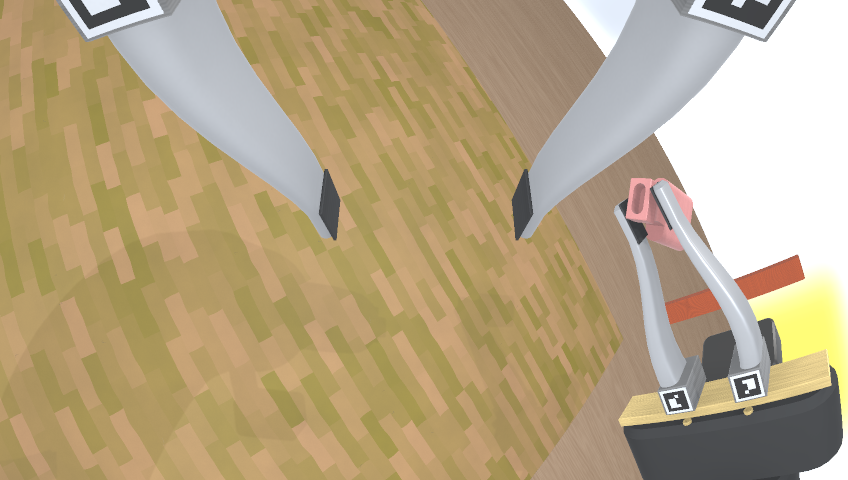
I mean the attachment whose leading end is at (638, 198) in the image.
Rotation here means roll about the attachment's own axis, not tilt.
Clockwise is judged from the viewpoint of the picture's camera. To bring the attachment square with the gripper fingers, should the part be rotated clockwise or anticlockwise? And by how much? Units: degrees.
Anticlockwise, 28 degrees

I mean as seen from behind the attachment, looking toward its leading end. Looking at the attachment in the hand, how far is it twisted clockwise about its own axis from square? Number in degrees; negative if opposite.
-28
